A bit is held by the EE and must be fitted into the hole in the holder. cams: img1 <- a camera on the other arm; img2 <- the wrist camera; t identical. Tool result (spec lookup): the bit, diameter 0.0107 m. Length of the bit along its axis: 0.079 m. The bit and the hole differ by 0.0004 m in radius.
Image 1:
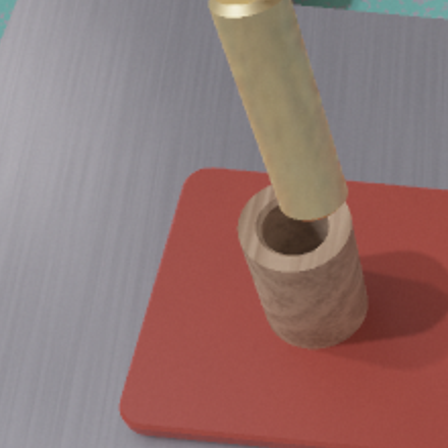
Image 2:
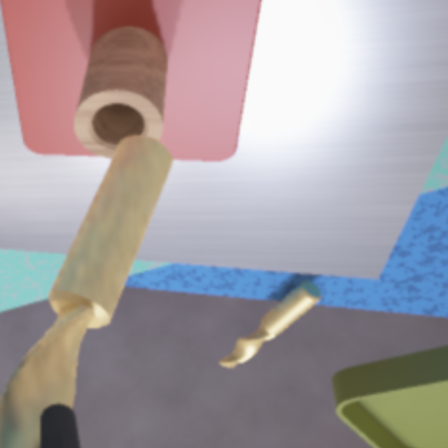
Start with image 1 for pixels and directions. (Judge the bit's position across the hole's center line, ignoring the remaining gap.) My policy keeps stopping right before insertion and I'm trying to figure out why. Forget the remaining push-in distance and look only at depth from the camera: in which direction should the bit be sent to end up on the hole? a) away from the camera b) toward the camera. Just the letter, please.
a
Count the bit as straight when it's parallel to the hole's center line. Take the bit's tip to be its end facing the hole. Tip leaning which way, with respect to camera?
Toward the camera.
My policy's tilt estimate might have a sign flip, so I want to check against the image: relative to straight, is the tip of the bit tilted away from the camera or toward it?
The tip is tilted toward the camera.
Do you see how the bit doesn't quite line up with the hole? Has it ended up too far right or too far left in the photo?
It's ended up too far right.
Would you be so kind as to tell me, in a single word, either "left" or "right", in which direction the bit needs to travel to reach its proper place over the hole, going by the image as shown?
left
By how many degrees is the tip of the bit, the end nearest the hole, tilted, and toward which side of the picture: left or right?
3° to the right
